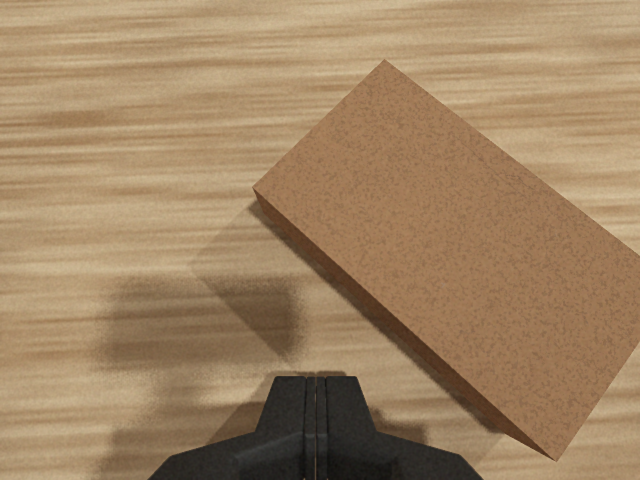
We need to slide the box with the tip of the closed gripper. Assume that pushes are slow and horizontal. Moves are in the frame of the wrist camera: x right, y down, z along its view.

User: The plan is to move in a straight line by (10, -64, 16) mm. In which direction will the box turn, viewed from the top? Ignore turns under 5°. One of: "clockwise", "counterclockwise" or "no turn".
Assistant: clockwise

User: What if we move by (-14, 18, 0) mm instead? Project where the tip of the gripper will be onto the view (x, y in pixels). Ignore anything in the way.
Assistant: (265, 459)
